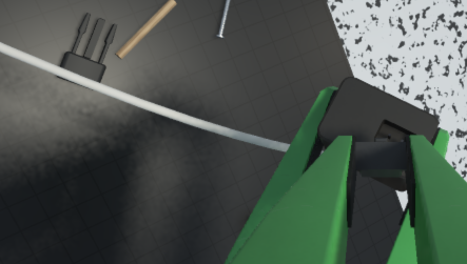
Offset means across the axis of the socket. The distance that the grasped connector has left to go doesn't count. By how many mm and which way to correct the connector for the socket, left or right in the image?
4.5 mm right
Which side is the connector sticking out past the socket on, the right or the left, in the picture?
left
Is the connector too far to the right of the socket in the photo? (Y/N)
N
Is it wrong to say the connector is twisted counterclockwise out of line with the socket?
No
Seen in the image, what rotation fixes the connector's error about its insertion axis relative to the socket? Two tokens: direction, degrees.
clockwise 26.8
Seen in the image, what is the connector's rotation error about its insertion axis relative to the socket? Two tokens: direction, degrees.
anticlockwise 26.8
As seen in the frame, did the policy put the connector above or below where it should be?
Below
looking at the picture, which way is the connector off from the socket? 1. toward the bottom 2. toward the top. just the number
1
